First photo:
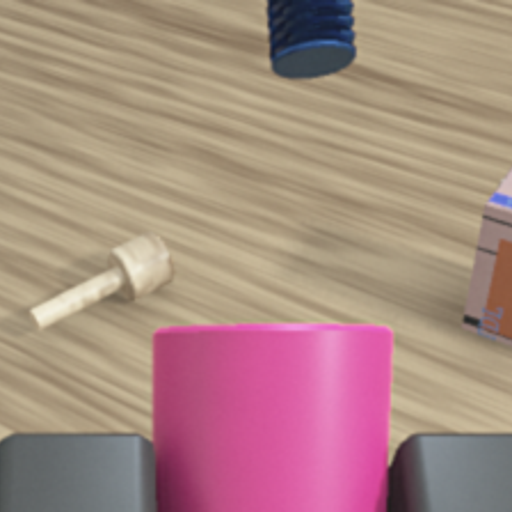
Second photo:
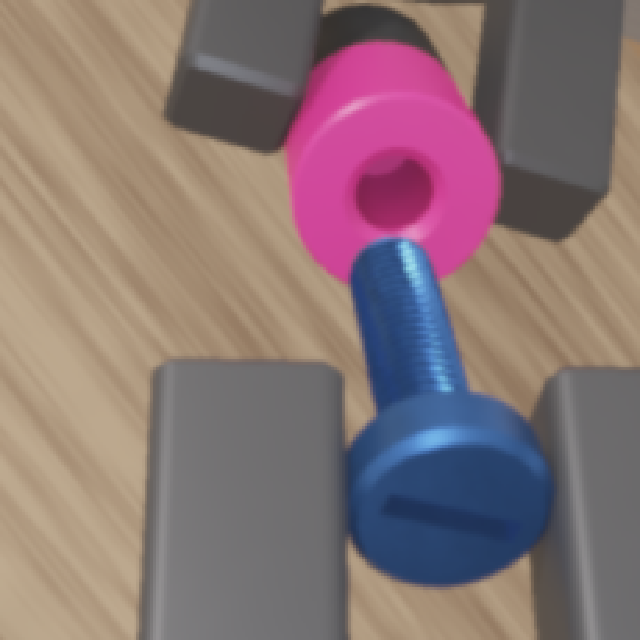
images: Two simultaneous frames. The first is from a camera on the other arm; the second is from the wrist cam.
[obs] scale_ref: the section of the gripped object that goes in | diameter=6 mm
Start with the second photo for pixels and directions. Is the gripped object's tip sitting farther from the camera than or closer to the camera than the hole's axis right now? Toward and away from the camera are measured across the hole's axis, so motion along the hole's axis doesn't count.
Closer
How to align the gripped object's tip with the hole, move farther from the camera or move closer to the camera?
Farther
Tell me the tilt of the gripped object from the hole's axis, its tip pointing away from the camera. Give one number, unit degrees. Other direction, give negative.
-8
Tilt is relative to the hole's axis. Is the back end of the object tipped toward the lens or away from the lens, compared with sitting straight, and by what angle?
Away from the lens, 8°
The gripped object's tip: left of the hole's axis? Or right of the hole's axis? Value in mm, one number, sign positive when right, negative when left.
-1.9
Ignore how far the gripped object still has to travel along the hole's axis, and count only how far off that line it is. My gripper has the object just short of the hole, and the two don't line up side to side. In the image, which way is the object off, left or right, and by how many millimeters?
Left, 1.9 mm
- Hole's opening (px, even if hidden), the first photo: [271, 328]
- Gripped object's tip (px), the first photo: [313, 63]
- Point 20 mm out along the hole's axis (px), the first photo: [278, 25]
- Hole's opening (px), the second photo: [395, 198]
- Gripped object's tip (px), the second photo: [390, 271]
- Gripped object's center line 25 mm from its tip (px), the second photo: [447, 500]
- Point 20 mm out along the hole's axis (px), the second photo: [427, 295]
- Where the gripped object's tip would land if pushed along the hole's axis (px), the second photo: [367, 189]
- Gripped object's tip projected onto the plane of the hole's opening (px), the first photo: [306, 328]
